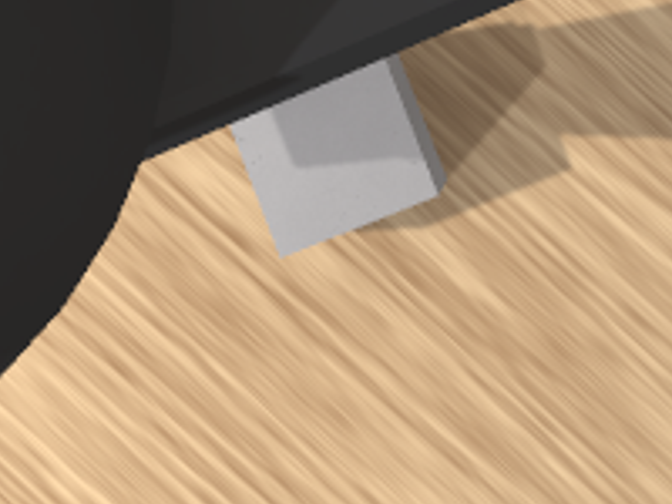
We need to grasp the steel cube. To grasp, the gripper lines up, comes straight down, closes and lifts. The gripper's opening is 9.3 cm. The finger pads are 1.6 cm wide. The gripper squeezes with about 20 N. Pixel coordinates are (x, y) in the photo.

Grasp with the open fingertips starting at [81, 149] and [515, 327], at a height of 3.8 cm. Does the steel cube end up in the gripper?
No
